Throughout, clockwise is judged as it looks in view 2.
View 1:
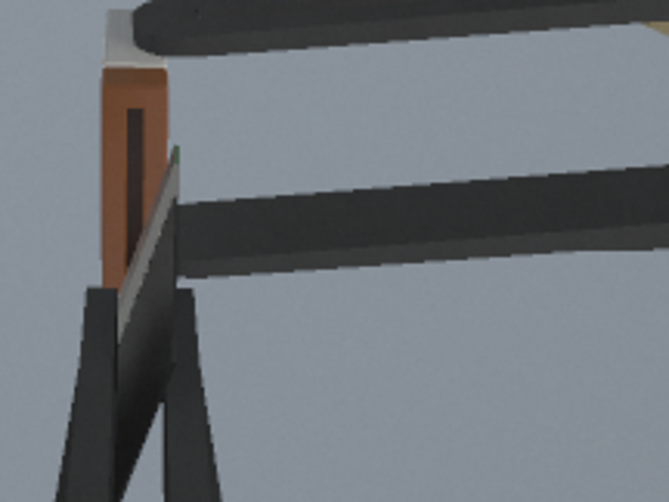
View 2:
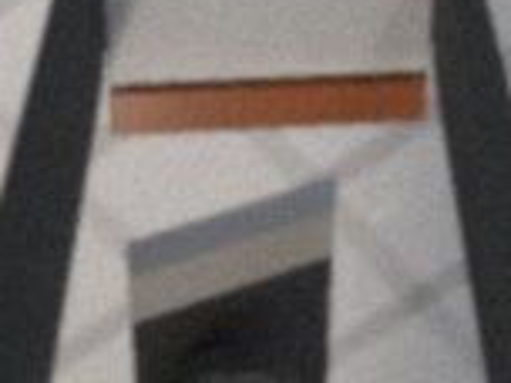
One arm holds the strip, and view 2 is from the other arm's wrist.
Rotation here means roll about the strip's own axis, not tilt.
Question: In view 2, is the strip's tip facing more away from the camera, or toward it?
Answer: toward
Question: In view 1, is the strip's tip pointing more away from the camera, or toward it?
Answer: away
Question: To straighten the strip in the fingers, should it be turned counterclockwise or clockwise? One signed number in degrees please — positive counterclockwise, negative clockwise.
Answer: -17
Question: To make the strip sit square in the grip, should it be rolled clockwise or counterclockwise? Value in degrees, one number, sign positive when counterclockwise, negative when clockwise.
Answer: -17
